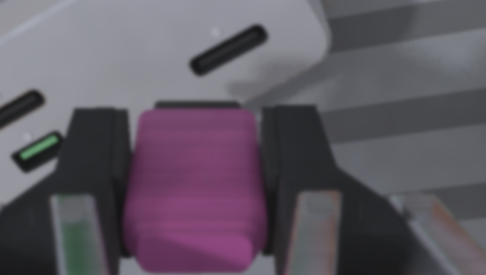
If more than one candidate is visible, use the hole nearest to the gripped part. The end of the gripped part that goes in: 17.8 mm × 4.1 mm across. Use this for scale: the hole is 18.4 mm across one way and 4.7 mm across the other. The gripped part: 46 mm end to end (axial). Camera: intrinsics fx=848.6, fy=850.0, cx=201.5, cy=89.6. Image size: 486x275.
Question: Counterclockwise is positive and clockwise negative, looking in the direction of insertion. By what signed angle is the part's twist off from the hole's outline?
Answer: -31°

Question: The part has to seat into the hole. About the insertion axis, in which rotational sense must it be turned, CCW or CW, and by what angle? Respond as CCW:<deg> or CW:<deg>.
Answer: CCW:31

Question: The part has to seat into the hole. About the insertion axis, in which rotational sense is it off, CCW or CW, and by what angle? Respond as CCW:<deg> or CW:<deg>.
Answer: CW:31

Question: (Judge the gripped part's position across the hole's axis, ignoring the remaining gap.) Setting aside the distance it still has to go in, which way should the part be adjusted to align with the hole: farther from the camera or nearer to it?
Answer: Nearer

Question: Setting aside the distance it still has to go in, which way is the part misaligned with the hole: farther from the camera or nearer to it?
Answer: Farther

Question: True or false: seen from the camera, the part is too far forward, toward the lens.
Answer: False

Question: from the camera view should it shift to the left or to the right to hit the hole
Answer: to the right

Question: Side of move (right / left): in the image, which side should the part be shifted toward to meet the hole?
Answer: Right

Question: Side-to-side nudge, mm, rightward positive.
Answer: 6.8 mm
